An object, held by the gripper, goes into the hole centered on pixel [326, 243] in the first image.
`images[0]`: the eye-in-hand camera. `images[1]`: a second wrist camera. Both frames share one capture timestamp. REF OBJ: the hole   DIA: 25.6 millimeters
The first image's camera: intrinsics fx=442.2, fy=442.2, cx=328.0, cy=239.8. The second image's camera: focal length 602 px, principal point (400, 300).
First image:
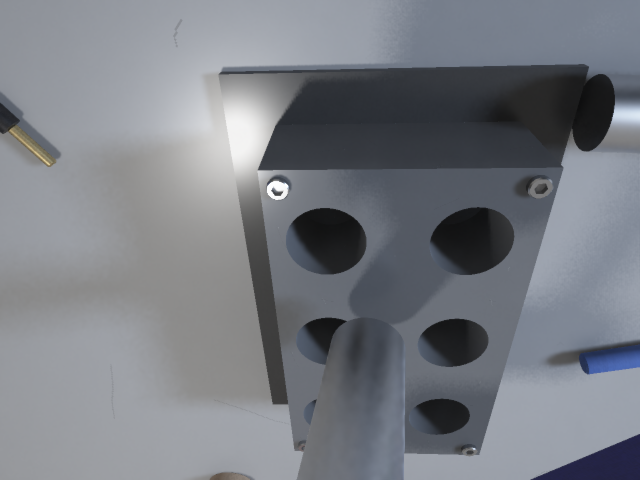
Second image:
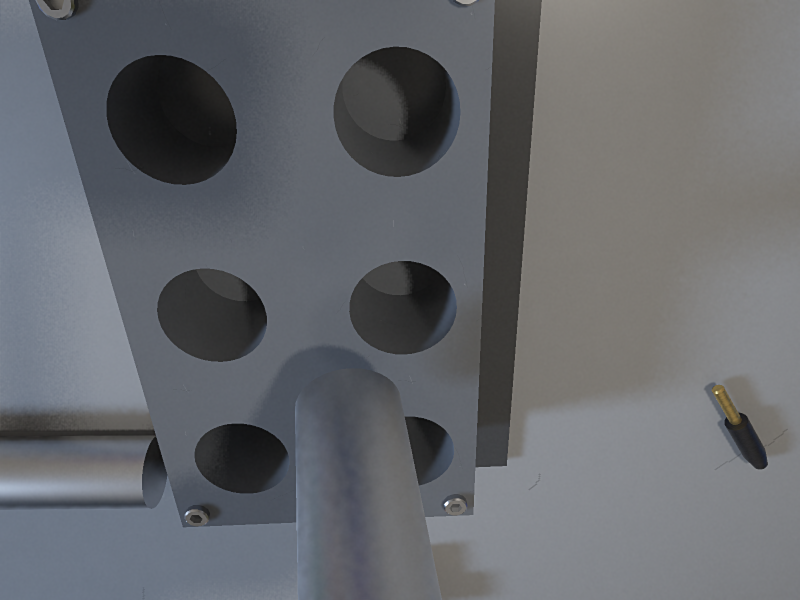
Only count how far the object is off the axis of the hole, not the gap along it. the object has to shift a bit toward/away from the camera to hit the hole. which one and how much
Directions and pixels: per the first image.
toward, 29.7 mm
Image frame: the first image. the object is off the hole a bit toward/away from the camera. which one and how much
away, 29.7 mm
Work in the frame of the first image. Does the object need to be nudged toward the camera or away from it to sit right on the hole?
Toward it
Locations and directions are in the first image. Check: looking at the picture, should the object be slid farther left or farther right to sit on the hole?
Farther left
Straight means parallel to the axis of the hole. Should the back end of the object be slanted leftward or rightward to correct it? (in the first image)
It should be slanted rightward.
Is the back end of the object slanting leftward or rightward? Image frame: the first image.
It slants leftward.
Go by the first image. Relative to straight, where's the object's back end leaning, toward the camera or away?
It's leaning toward the camera.
